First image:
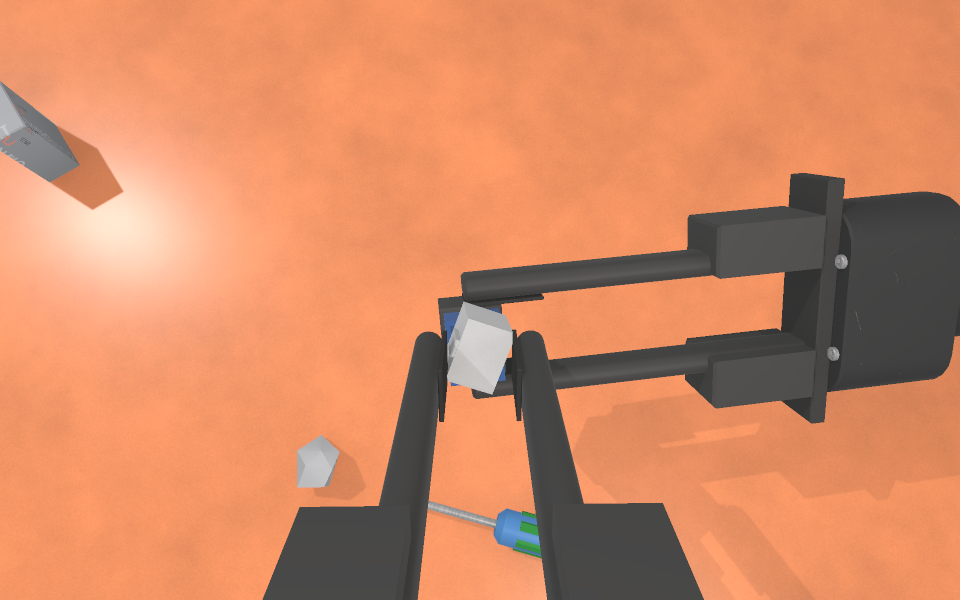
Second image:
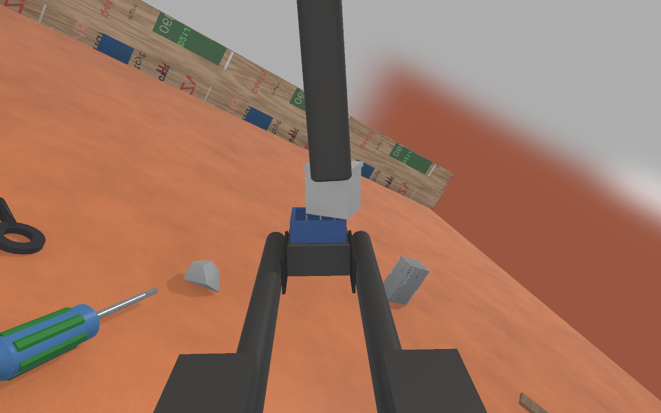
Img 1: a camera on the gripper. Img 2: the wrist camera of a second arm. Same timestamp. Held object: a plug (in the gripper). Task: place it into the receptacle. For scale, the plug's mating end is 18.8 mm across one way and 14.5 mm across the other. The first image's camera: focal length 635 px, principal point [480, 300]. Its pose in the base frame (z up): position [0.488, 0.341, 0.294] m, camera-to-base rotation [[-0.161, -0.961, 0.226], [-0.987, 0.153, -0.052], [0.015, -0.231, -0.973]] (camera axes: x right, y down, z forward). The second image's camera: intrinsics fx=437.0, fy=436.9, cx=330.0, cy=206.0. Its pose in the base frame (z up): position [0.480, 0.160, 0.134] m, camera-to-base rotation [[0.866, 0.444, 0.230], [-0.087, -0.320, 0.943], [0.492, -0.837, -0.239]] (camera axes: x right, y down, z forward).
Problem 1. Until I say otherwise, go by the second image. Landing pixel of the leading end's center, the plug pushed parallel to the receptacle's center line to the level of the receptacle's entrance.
[333, 213]
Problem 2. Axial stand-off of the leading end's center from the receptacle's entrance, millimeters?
1 mm
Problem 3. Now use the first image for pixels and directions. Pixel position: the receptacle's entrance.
[475, 351]
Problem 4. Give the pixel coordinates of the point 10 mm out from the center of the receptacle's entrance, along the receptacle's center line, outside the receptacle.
[478, 362]
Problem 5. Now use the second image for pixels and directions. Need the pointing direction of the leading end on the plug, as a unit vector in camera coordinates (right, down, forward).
[0.00, 0.95, 0.32]
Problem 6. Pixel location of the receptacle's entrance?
[318, 213]
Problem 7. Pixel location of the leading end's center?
[333, 211]
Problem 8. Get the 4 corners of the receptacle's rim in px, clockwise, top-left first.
[295, 208], [340, 207], [342, 219], [294, 220]
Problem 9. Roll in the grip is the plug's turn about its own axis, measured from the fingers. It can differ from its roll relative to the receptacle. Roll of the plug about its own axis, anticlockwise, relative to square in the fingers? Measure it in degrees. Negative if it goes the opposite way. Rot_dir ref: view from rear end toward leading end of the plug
-21
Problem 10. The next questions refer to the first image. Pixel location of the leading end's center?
[474, 334]
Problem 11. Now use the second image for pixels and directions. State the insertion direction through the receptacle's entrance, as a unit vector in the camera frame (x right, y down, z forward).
[0.00, 0.95, 0.32]
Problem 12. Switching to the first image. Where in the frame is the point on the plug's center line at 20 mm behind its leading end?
[480, 356]
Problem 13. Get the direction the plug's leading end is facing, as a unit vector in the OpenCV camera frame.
[-0.09, -0.28, 0.96]
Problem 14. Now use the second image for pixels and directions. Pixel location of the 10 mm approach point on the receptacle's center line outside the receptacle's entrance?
[317, 191]
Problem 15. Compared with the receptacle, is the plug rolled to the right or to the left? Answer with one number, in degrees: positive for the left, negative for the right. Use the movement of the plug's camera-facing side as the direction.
+25
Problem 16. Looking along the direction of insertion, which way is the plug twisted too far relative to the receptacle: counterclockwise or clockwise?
clockwise
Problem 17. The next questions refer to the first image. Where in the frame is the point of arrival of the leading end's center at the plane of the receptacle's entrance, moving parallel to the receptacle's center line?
[474, 333]
